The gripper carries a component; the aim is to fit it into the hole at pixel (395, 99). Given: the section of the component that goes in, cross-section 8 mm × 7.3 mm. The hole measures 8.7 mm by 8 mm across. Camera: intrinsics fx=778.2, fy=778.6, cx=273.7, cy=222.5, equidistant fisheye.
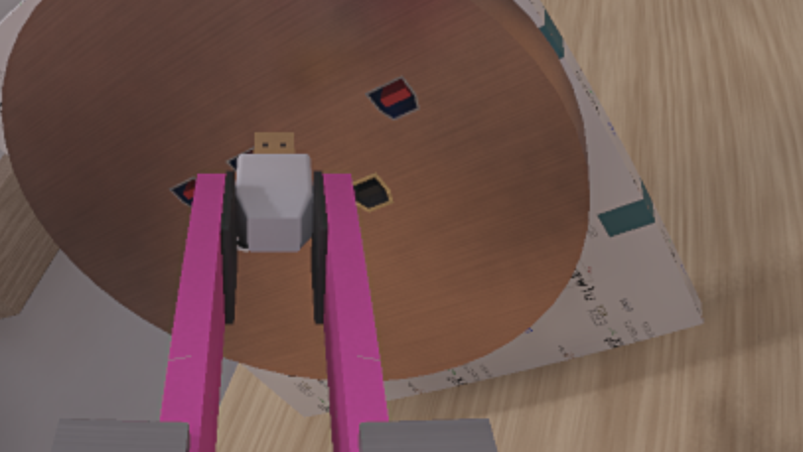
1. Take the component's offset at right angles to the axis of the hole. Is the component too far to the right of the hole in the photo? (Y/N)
N
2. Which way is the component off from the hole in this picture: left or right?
left
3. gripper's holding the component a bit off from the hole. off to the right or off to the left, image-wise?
to the left
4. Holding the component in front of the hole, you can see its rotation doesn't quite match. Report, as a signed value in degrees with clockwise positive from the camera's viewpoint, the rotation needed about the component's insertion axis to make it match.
-38 degrees
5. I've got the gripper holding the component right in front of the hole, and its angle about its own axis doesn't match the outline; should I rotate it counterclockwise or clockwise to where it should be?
Rotate it 38° counterclockwise.
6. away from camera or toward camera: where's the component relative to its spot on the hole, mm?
away from camera, 12.0 mm
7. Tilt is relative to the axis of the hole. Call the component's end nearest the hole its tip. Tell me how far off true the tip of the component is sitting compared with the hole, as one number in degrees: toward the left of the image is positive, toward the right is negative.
11°
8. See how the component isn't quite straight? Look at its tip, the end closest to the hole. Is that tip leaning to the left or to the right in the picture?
Left
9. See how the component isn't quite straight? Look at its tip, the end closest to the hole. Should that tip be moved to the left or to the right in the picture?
Right
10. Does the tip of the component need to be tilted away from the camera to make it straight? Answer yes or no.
no
